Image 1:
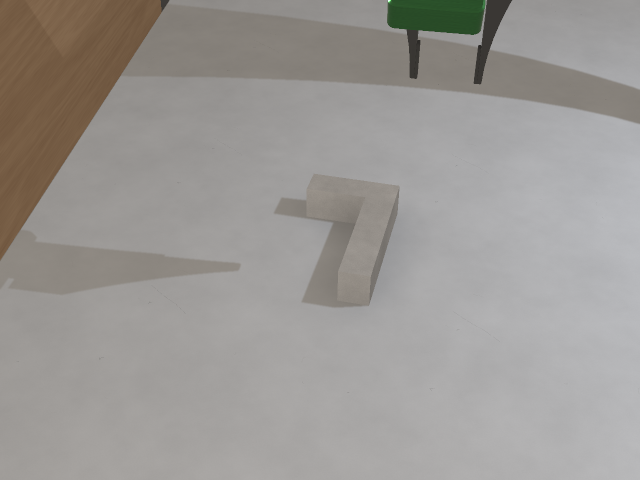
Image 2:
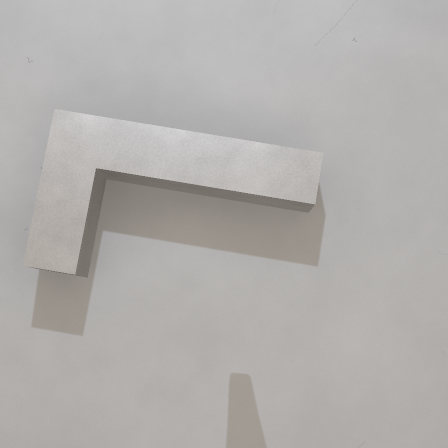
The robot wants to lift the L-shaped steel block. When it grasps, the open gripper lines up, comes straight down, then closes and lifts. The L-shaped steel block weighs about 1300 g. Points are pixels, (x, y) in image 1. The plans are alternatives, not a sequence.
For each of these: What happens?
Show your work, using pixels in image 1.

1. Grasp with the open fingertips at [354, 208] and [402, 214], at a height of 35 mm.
Way in: clear.
Between the pads: nothing. They close 4 mm short of it.
Answer: The fingers miss it, and close on air.

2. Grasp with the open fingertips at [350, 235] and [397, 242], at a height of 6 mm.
Way in: clear.
The fingers overlap it by 25 mm from their tips.
Width at the pads: 26 mm
Once gripped, the pads press on it head-on.
Weight: about 1300 g
Center of mass: [360, 228], 11 mm horizontally from the middle of where it's gripped
The pads can hold that.
Answer: It's held firmly, and lifts cleanly.
